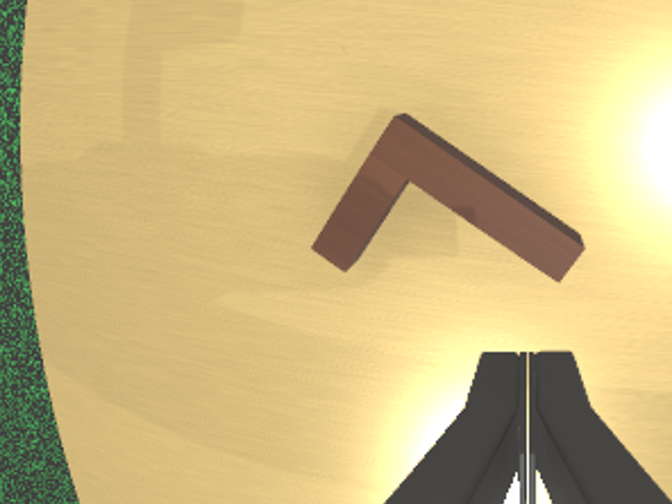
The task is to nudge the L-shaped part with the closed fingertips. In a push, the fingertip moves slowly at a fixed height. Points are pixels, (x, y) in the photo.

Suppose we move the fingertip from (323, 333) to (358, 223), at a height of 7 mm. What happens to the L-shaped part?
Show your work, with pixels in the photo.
In the photo, it goes mostly up.
The center of mass is at (438, 200).
The push's line passes left of the center of mass.
Pushing up, left of the center of mass, turns it clockwise.
Answer: It slides, and turns clockwise by about 20° (seen from above).
